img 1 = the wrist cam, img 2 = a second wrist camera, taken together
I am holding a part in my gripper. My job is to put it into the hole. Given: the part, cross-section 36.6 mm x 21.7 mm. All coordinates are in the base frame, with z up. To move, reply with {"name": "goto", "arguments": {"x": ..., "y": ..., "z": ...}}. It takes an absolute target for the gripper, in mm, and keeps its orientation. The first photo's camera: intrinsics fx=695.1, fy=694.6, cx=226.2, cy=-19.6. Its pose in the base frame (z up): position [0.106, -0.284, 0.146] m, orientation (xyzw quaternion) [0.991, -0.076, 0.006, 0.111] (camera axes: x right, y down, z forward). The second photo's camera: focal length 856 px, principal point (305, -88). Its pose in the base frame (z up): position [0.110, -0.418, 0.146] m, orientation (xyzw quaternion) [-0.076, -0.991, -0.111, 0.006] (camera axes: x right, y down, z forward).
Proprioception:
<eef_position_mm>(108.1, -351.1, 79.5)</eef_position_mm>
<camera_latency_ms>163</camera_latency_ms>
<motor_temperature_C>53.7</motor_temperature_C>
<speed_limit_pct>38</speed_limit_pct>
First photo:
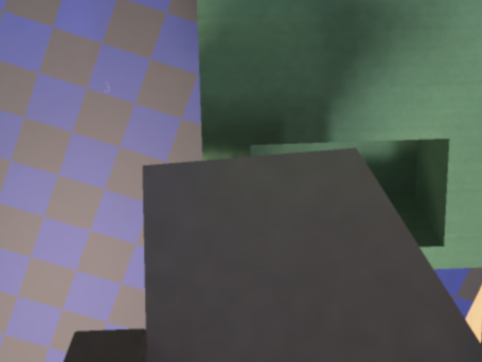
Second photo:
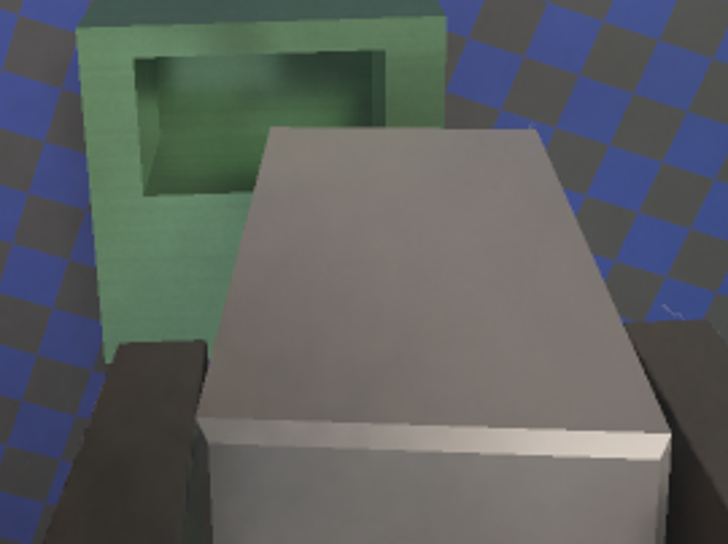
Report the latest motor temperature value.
53.7 C
